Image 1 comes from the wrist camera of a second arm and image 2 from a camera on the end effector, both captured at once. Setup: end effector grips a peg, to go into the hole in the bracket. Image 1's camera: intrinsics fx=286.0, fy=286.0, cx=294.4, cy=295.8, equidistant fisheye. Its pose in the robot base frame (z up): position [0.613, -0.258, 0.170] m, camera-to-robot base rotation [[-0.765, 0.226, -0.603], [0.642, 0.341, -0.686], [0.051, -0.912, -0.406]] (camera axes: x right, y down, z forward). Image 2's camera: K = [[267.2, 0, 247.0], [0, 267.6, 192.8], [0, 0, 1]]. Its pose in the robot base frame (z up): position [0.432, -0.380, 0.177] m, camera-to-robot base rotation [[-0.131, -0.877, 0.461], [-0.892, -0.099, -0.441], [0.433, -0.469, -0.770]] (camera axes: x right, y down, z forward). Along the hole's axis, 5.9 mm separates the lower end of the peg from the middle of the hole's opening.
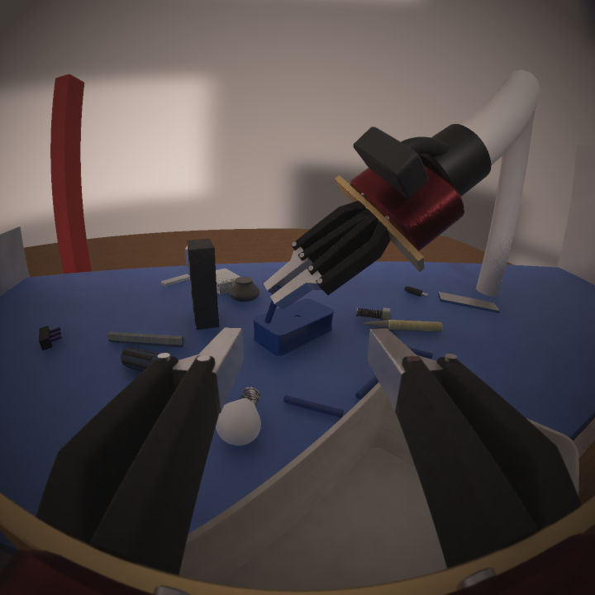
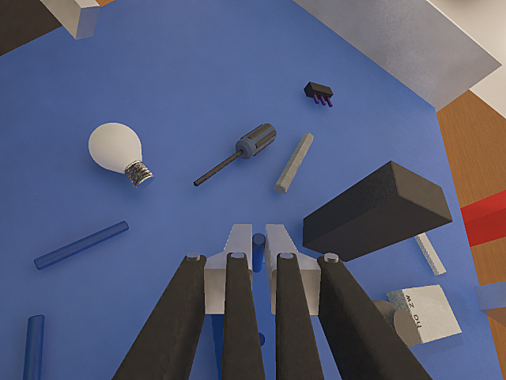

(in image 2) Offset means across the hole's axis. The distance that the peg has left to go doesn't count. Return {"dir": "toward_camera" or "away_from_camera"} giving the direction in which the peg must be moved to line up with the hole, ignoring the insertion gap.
{"dir": "toward_camera"}
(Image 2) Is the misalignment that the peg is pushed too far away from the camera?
Yes
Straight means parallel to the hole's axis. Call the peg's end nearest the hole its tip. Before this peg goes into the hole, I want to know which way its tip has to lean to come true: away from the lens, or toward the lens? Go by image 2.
Toward the lens
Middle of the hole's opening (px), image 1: (297, 316)
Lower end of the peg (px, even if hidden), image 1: (267, 321)
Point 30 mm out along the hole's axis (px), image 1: (299, 291)
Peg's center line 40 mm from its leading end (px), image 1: (277, 294)
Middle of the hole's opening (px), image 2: (259, 339)
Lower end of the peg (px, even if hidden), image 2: (256, 267)
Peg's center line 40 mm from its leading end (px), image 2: (258, 245)
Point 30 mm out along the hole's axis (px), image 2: (288, 336)
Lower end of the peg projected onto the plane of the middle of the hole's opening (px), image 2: (252, 270)
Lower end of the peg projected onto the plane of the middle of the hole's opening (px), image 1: (267, 326)
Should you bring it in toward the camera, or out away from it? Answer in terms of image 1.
Out away from it
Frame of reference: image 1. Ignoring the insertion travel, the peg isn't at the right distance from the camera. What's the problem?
It's too close to the camera.
